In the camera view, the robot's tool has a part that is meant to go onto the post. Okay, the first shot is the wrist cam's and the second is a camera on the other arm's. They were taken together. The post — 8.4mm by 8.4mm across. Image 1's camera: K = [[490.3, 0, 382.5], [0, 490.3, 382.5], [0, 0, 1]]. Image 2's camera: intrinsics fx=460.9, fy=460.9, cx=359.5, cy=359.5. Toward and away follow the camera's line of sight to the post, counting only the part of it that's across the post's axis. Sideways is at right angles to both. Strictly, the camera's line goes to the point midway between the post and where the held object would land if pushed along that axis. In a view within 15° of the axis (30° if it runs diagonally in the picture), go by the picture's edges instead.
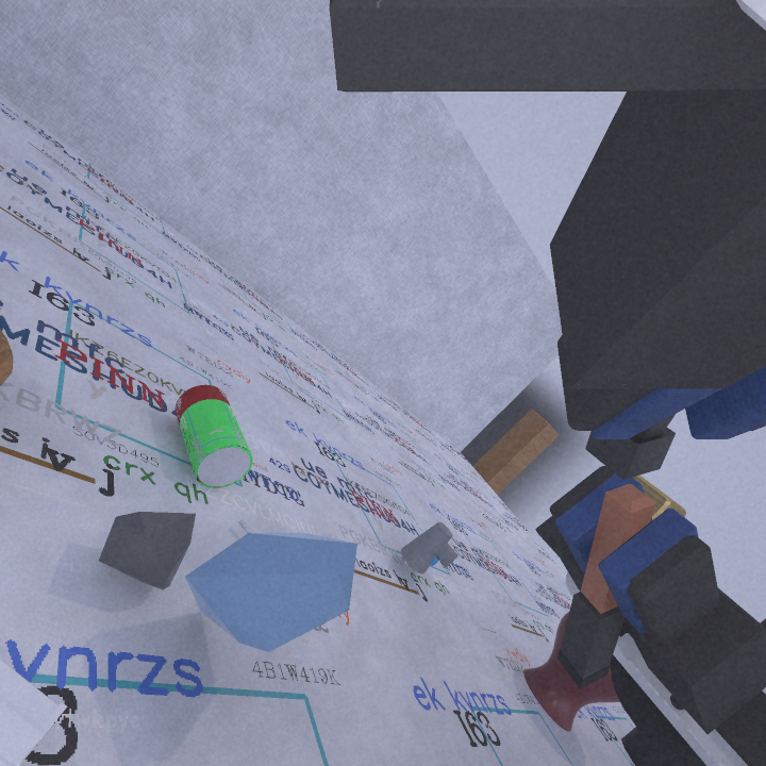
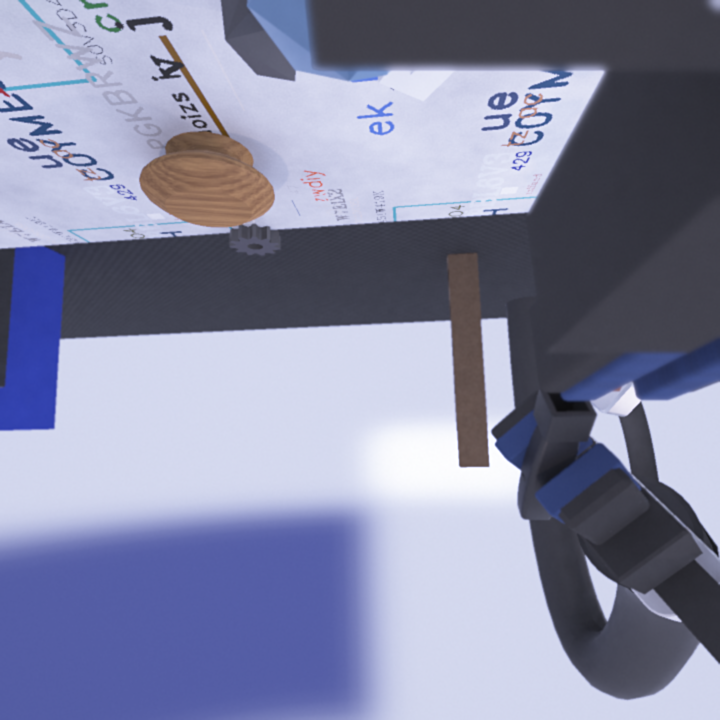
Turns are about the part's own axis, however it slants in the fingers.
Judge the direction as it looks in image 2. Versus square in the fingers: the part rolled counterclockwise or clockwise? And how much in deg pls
23.2° clockwise
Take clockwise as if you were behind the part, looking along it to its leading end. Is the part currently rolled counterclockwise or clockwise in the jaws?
Counterclockwise
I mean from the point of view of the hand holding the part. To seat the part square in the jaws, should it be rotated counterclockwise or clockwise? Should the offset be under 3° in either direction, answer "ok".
Clockwise
